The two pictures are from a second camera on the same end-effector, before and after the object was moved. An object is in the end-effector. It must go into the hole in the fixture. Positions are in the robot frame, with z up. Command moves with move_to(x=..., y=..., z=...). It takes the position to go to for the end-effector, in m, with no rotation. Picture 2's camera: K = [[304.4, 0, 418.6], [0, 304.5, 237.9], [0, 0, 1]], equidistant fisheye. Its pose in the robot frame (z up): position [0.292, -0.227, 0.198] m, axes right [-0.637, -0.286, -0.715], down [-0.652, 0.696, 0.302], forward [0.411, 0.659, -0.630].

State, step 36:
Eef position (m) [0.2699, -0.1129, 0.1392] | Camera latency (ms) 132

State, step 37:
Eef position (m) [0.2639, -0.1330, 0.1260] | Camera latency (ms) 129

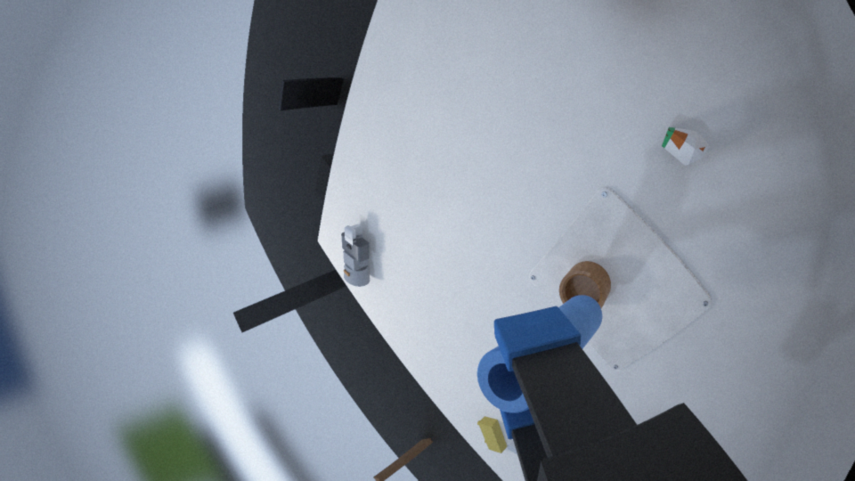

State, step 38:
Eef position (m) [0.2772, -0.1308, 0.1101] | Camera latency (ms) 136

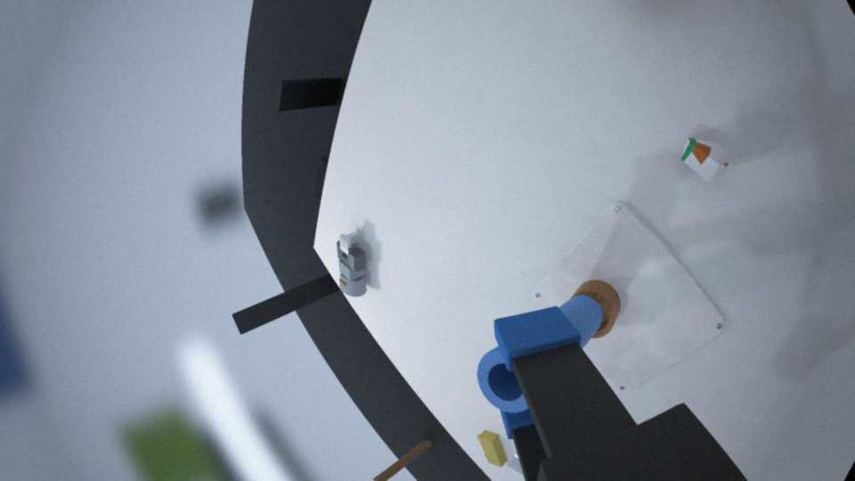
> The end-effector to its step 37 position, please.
move_to(x=0.2639, y=-0.1330, z=0.1260)

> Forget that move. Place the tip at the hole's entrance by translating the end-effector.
move_to(x=0.2714, y=-0.1256, z=0.0962)
